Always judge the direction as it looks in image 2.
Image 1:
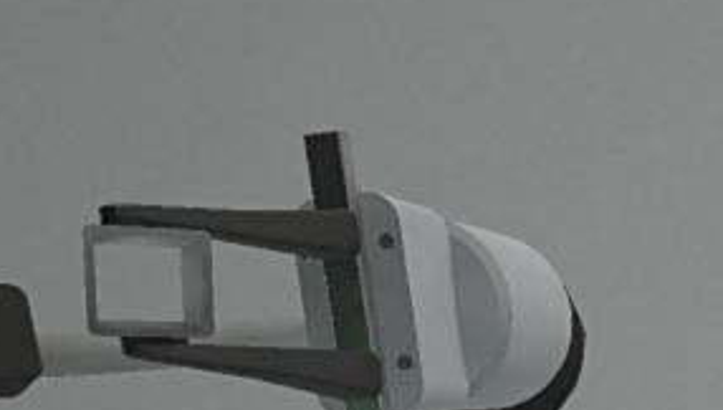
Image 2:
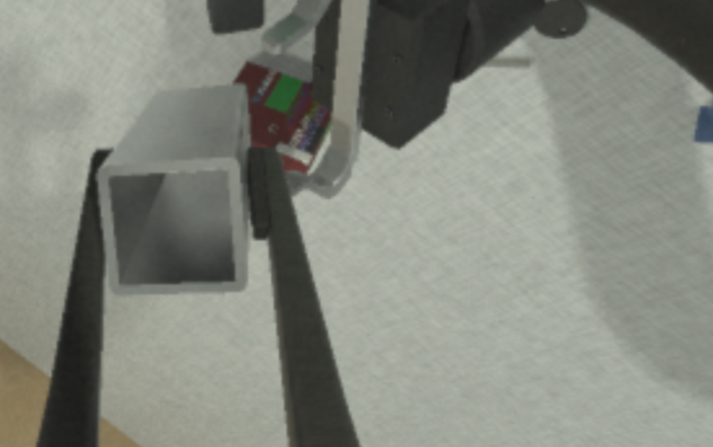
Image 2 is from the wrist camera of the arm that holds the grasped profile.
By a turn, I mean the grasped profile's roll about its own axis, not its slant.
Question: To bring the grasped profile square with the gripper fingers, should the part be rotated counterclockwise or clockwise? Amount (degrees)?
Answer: clockwise, 6 degrees

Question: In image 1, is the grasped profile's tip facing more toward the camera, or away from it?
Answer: toward
